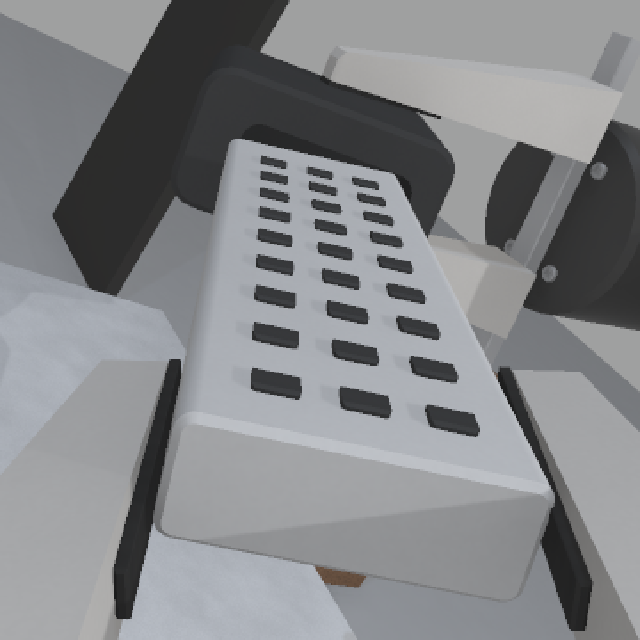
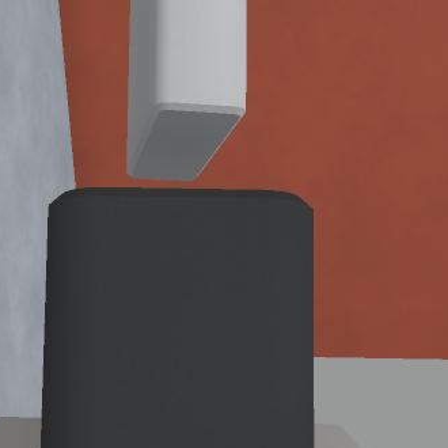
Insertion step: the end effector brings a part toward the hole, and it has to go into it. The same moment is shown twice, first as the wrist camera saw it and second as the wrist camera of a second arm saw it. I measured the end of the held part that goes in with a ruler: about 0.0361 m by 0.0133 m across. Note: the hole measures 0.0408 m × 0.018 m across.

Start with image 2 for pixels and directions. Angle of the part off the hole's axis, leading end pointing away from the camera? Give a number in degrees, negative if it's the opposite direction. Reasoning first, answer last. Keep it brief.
Leading end at (178, 150)
20 mm back along its center line: (180, 32)
If it were straight, that would be at (180, 32)
The difference has a component of 0.0 px further from the camera
At about 2.87 px/mm, that's 0.0 / 2.87 = 0.0 mm
Its rear end leans asin(0.0 / 20) = 0° that way
Answer: 0
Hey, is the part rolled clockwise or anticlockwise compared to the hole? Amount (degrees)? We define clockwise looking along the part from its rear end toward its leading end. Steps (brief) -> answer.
Across its leading end, its midline runs from (142, 148) to (213, 152)
Matched to the hole, that would run from (142, 150) to (214, 151)
So it's rolled about 7° anticlockwise
Answer: 7° anticlockwise
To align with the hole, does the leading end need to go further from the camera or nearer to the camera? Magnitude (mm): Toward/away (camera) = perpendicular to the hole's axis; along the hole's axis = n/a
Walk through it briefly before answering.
Image 2: leading end at (178, 150), hole at (160, 234)
Image 1: leading end at (308, 185), hole at (319, 187)
Let g be the gap along the axis, d the offset away from image 2's camera, and s the offset to the right in image 2
s ≈ 2.7 mm
In image 2 it looks 13.6 mm out along the axis: 0.98 g - 0.21 d = 13.6
In image 1 it looks -2.2 mm across the axis (right is positive): -0.83 d + 0.55 s = -2.2
Solving: g = 14.8 mm, d = 4.4 mm
Answer: 4.4 mm nearer
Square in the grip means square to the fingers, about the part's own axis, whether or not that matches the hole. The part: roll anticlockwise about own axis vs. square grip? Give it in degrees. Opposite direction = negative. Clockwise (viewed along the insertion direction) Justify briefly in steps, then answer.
Across its leading end, its midline runs from (142, 148) to (213, 152)
Square in the fingers, that would run from (144, 146) to (211, 155)
So it's rolled about 12° clockwise
Answer: -12
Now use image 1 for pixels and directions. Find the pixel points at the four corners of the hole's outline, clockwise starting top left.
(248, 118), (418, 182), (387, 253), (220, 192)
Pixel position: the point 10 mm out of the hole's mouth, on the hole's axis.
(321, 198)
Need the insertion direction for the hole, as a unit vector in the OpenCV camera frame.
[-0.02, -0.29, 0.96]
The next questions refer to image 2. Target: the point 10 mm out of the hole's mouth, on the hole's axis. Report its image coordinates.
(161, 171)
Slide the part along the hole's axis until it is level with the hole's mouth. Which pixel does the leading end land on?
(177, 240)
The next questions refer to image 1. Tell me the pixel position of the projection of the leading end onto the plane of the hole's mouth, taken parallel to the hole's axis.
(305, 169)
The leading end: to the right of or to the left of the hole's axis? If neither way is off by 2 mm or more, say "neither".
left
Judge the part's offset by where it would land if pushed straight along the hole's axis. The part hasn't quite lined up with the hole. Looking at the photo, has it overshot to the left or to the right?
It has overshot to the left.
